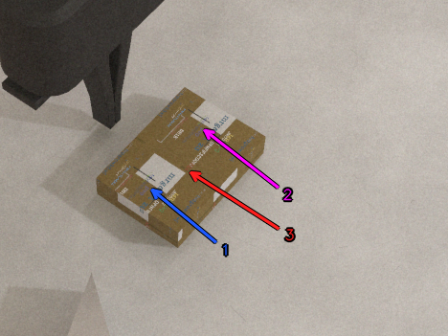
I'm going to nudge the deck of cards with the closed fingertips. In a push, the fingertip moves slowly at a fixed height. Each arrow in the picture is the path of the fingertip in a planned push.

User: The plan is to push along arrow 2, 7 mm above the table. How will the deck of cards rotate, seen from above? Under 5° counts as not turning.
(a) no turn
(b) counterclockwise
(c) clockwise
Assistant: b
